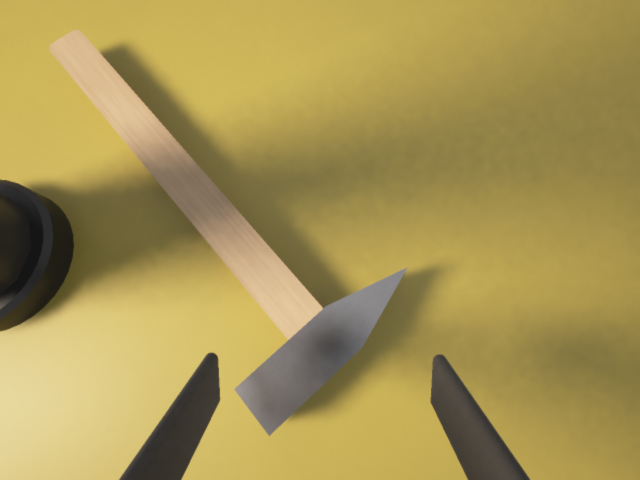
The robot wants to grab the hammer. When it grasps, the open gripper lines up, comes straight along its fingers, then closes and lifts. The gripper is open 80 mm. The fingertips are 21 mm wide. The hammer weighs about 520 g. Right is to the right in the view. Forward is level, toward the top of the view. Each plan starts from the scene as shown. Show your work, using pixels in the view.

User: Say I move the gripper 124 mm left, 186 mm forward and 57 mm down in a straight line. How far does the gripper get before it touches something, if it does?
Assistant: Path of the gripper's tip: [324, 379] to [143, 80]
Height above the table: 64 mm to 6 mm
After 182 mm, a finger hits the hammer at [102, 114].
Answer: About 182 mm

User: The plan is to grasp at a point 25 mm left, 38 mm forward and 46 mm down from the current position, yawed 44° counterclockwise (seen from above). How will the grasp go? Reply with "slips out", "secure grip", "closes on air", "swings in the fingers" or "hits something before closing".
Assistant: Open fingertips: [221, 347] and [331, 242]
Their height above the table: 18 mm
Way in: clear.
The fingers overlap it by 7 mm from their tips.
Width at the pads: 24 mm
Once gripped, the pads press on it head-on.
Weight: about 520 g
Center of mass: [295, 320]
The pads can hold that.
Answer: secure grip
